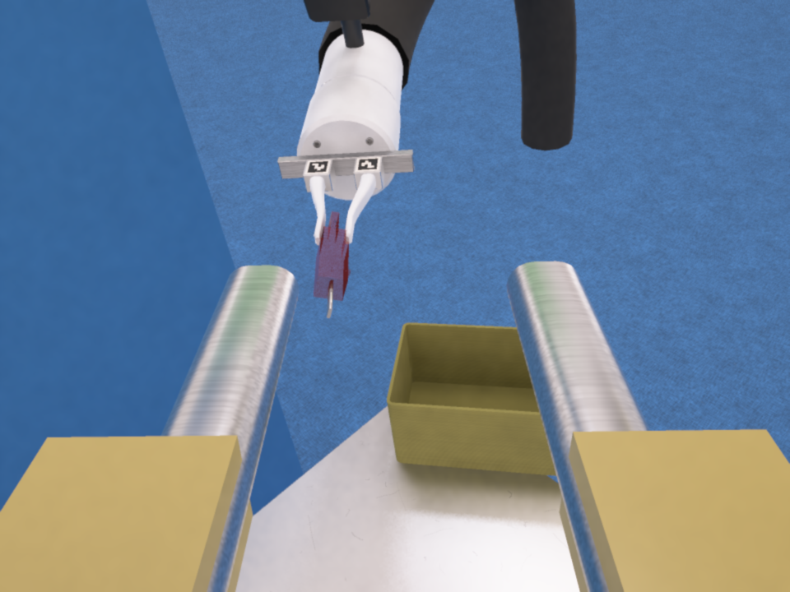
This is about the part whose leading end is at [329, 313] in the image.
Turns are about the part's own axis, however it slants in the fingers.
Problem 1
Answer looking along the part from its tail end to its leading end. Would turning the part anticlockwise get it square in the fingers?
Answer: No
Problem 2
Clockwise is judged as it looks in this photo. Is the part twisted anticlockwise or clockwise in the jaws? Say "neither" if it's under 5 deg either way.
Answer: Clockwise
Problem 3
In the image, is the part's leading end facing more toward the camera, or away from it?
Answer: Toward
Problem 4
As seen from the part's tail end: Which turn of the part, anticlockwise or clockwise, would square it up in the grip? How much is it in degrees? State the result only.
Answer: 20 deg clockwise
